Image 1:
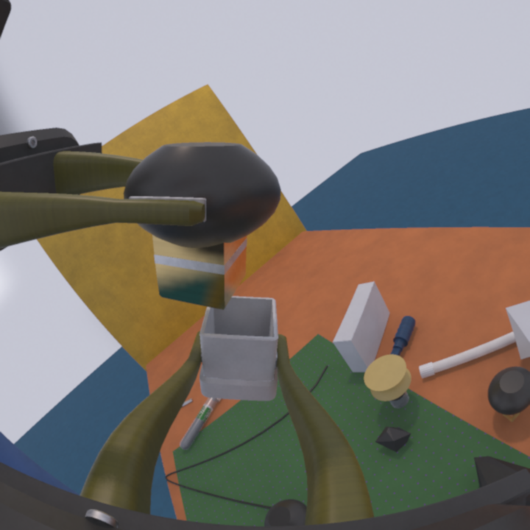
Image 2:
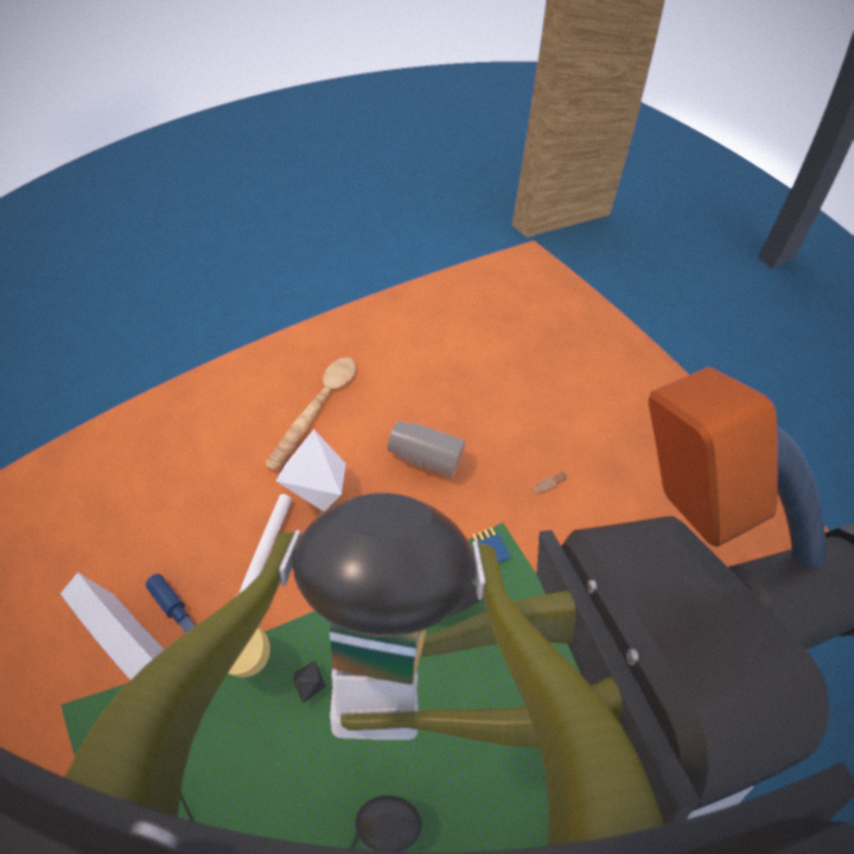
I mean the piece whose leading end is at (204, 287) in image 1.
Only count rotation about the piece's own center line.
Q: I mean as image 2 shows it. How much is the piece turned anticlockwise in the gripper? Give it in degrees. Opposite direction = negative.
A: -10
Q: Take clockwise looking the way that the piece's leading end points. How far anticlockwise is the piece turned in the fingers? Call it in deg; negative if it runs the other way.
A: -10
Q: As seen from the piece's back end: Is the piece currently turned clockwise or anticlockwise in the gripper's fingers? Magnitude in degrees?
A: 10° clockwise
